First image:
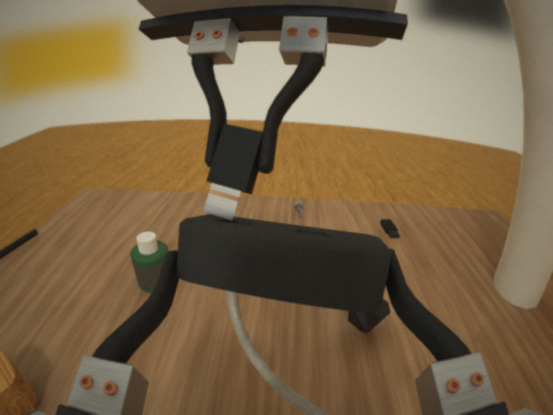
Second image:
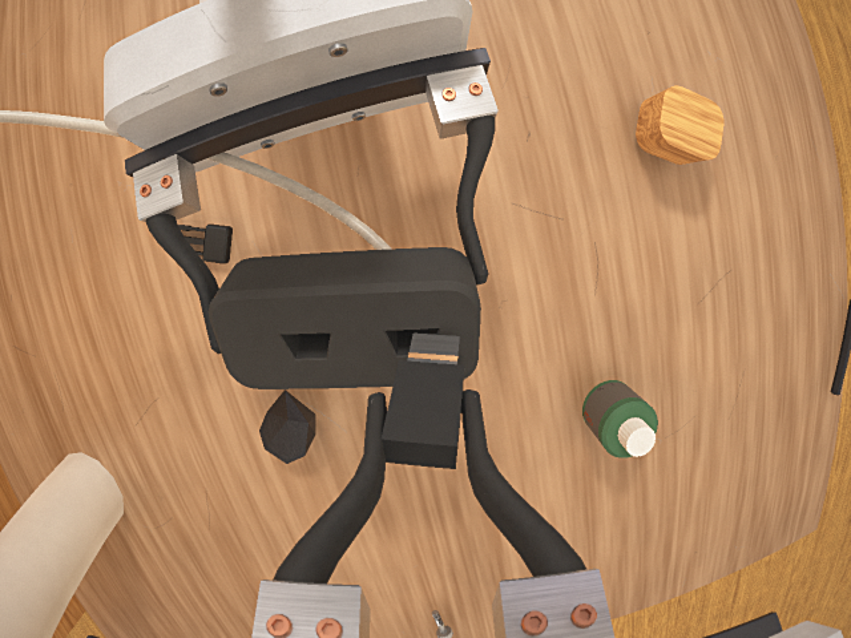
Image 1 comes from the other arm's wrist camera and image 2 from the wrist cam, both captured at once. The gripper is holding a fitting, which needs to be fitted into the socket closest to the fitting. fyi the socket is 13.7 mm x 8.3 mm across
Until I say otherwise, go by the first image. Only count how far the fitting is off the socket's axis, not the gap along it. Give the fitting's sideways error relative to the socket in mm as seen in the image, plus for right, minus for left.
-5.9 mm

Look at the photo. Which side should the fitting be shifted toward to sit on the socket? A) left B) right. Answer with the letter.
B

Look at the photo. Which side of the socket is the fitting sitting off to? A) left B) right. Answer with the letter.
A

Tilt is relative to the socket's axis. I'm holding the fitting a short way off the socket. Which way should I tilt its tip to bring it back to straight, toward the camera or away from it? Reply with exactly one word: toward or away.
away

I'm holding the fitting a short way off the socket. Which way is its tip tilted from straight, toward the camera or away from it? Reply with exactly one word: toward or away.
toward

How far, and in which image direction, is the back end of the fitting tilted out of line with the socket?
11° to the right

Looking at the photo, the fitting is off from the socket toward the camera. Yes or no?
No
